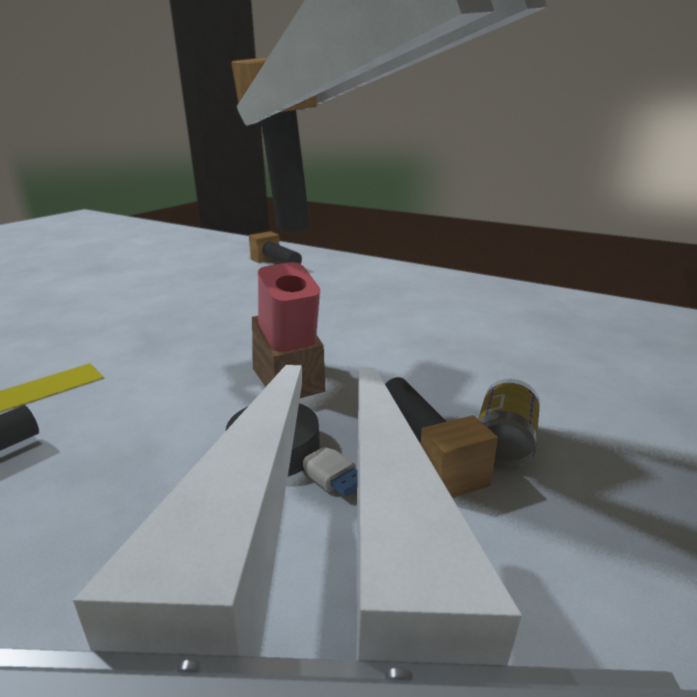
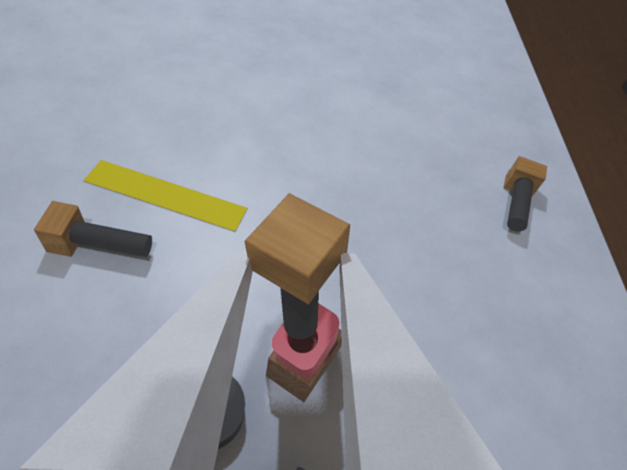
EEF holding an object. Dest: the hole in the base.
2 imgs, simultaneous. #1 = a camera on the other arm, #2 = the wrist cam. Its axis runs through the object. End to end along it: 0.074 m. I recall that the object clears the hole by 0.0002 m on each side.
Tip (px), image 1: (293, 225)
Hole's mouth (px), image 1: (291, 283)
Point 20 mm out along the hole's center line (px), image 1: (292, 251)
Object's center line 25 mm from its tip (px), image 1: (286, 175)
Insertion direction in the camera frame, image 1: [-0.10, 0.77, 0.63]
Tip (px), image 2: (300, 323)
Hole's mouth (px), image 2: (302, 337)
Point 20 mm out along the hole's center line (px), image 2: (301, 329)
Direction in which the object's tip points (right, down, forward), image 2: [-0.01, 0.59, 0.80]
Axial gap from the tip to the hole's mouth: 35.0 mm
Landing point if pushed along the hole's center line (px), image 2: (302, 338)
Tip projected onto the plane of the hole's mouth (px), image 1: (291, 283)
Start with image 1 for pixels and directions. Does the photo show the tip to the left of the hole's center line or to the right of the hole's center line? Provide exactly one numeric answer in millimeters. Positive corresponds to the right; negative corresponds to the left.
0.2
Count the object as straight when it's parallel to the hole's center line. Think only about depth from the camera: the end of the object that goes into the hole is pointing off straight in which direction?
Toward the camera
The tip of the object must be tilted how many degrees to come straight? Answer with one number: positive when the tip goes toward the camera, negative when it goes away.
-8°
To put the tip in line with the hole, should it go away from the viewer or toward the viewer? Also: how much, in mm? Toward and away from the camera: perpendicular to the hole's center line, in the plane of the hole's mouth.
0.1 mm away
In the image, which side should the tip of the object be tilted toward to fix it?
Left
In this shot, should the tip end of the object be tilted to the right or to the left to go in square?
It should be tilted to the left.
